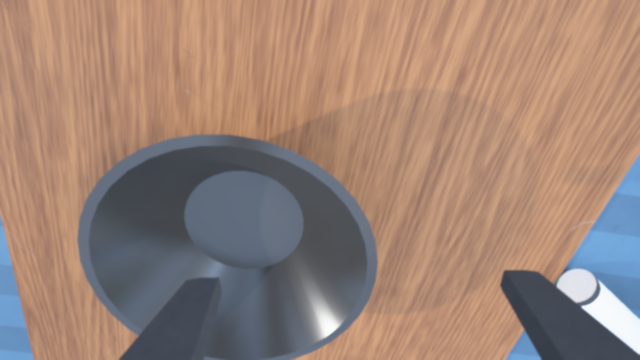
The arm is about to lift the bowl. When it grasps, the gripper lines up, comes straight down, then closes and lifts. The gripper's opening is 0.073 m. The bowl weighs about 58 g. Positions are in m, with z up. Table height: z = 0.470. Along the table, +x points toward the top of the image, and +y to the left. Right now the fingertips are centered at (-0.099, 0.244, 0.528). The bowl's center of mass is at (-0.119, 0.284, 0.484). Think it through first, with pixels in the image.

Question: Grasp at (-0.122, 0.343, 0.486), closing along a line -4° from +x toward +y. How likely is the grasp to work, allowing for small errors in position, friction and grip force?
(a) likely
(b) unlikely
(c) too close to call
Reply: Open fingertips: (104, 318) and (62, 163)
Their height above the table: 0.016 m
Way in: clear.
Between the pads: nothing. They close 0.005 m to the side of it.
Answer: b
